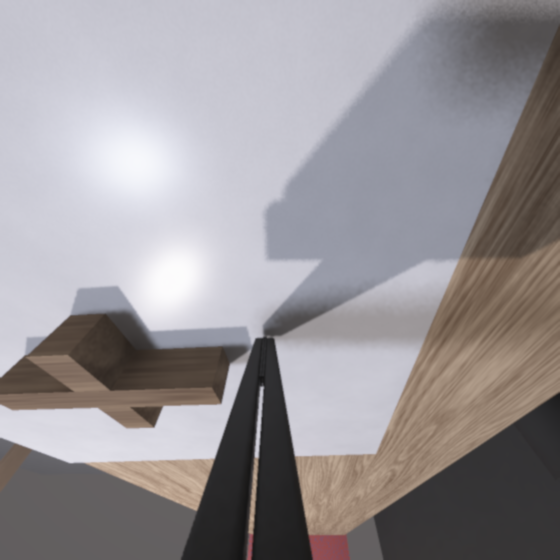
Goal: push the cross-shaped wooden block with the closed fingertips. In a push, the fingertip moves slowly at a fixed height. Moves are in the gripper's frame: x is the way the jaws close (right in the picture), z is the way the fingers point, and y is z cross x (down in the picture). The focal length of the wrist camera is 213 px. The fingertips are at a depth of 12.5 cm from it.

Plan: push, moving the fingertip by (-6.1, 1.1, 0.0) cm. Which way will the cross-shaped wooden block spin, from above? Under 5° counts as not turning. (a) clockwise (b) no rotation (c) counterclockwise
b
